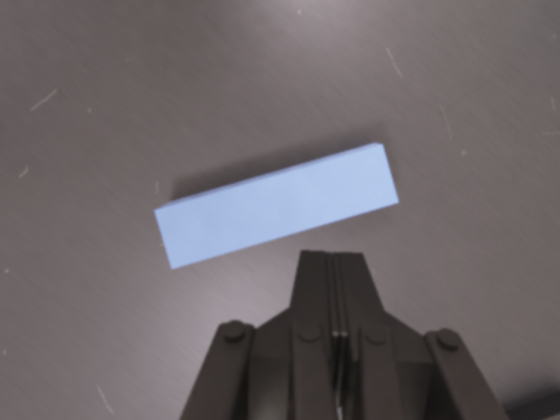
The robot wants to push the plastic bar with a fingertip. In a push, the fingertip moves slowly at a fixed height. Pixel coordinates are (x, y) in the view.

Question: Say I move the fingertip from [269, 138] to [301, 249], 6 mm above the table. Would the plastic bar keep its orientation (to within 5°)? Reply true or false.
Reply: false
